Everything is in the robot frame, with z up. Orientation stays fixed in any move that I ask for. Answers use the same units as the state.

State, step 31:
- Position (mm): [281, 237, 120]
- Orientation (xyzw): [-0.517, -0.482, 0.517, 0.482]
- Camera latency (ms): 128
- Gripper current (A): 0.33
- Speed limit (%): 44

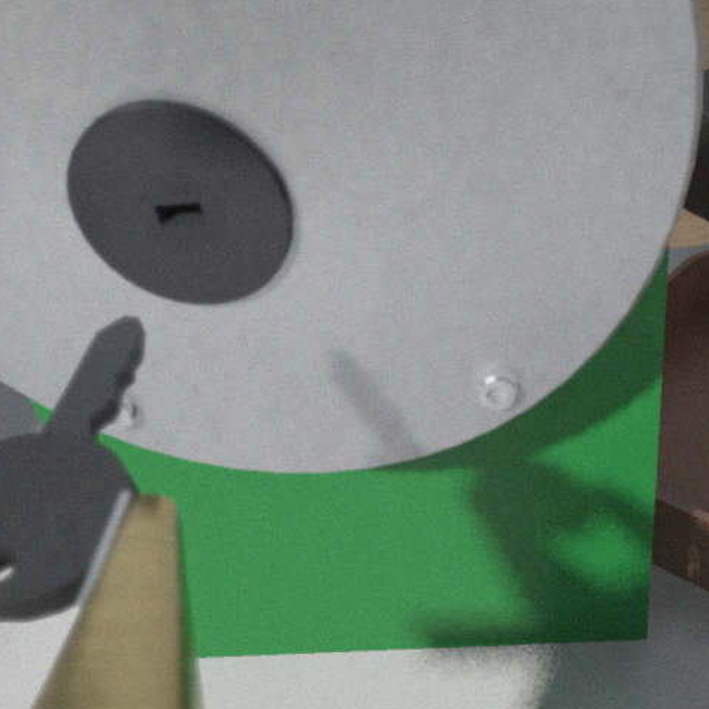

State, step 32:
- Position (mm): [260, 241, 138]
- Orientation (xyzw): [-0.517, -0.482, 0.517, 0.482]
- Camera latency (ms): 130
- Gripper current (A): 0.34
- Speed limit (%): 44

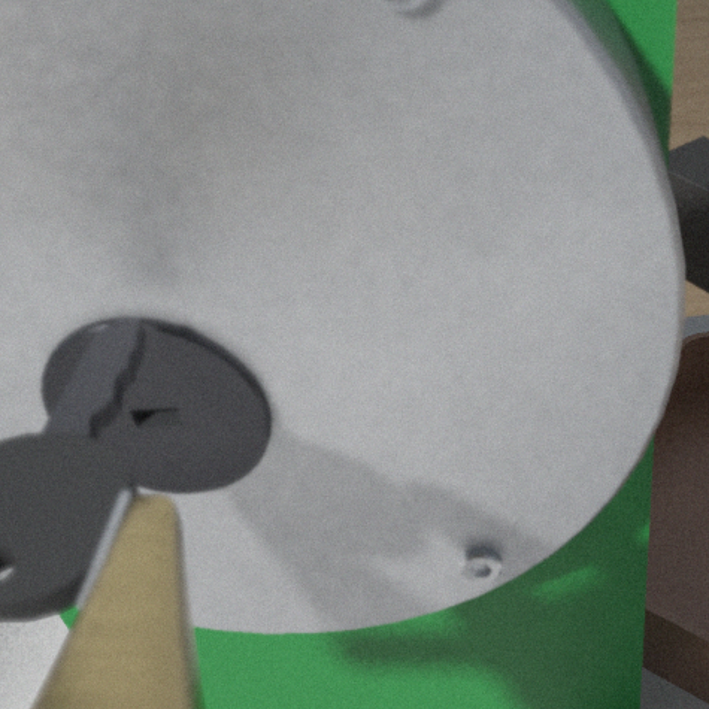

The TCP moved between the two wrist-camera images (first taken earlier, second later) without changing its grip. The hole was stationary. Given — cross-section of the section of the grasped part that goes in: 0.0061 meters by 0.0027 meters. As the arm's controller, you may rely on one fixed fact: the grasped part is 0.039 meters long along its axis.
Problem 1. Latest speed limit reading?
44%

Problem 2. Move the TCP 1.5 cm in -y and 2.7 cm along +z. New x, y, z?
[260, 226, 165]

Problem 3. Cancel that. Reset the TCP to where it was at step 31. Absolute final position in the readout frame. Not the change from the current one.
[281, 237, 120]
